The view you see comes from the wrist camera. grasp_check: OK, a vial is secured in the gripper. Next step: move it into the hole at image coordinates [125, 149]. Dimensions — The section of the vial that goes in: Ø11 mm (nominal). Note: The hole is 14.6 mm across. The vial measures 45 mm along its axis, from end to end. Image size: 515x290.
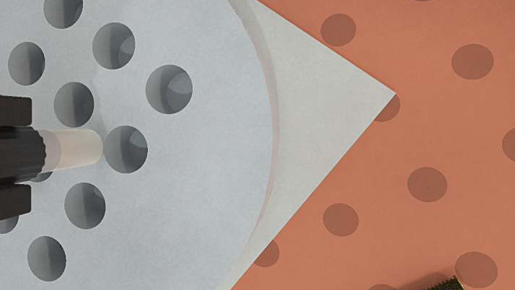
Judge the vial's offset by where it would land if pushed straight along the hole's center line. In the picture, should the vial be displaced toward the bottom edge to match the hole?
Yes
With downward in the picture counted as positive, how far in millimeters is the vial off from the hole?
-2.0 mm
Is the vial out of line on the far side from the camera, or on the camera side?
On the far side from the camera, 10.3 mm.
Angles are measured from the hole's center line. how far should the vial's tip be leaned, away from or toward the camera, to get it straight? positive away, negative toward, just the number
+4°
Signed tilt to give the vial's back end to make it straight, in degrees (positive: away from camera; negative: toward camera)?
-4°
